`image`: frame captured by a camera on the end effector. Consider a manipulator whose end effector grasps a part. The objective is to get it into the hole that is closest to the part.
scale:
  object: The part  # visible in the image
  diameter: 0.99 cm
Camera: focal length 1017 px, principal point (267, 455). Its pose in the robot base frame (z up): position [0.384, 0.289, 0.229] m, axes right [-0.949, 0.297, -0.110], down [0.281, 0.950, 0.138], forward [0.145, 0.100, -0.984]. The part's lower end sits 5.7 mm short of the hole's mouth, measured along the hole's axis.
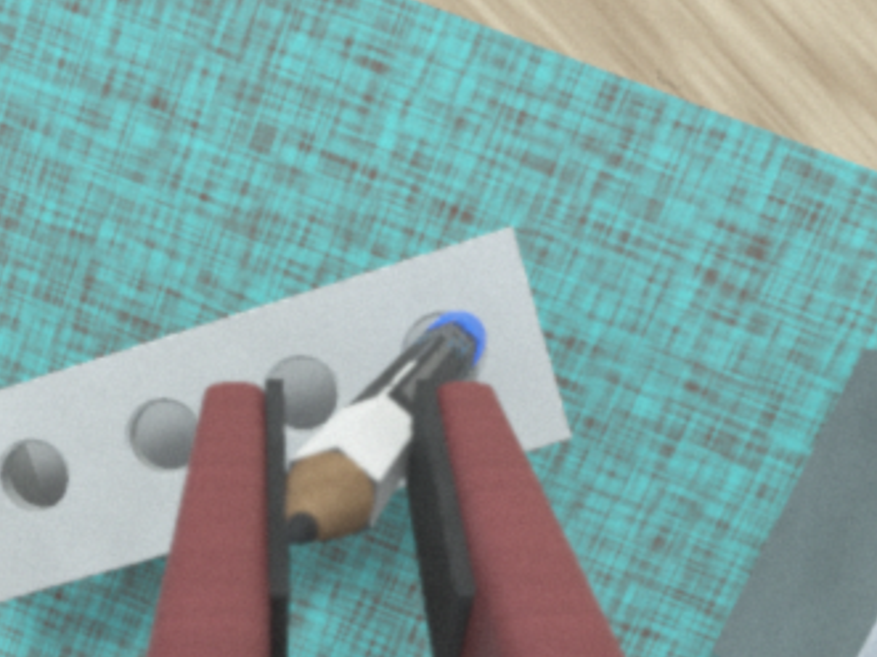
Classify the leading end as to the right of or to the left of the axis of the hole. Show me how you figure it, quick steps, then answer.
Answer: Leading end at (458, 338), hole at (443, 353)
Gap along the axis ≈ 5.7 mm
Pushed straight in, it lands at (456, 337)
Its miss has a component of 12.6 px to the right
Scale that way ≈ 5.62 px/mm
Offset = 12.6 / 5.62 = 2.2 mm
Answer: Right
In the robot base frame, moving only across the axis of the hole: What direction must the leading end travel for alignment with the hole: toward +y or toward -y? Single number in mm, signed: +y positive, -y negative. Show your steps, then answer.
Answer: Move to the right ≈ -2.2 mm, along [-0.95, 0.30, 0.00]
Move toward the bottom of the picture ≈ 2.9 mm, along [0.30, 0.95, 0.00]
y: -2.2 × 0.3 + 2.9 × 0.95 = 2.1 mm
Answer: +2.1
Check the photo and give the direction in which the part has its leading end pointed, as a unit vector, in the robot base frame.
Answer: [-0.23, -0.07, -0.97]
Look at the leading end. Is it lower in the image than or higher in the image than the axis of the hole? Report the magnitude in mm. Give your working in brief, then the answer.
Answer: Leading end at (458, 338), hole at (443, 353)
Gap along the axis ≈ 5.7 mm
Pushed straight in, it lands at (456, 337)
Its miss has a component of 16.3 px toward the top of the picture
Scale that way ≈ 5.58 px/mm
Offset = 16.3 / 5.58 = 2.9 mm
Answer: Higher, 2.9 mm
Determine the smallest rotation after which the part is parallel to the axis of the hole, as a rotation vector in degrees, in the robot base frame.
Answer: [4, -13, 0]
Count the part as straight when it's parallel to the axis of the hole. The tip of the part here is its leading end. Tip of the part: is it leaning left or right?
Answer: Right.
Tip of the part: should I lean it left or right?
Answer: Left.
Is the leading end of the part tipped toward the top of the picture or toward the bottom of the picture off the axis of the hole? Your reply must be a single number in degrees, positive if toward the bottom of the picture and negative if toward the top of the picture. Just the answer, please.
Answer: -8
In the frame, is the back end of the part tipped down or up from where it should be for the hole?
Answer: down
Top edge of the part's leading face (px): (458, 315)
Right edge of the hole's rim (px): (481, 353)
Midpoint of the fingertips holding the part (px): (345, 425)
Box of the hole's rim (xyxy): [405, 315, 480, 390]
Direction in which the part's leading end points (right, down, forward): [0.30, -0.27, 0.91]
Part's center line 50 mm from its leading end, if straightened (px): (488, 347)
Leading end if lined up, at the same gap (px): (445, 354)
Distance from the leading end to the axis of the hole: 3.7 mm
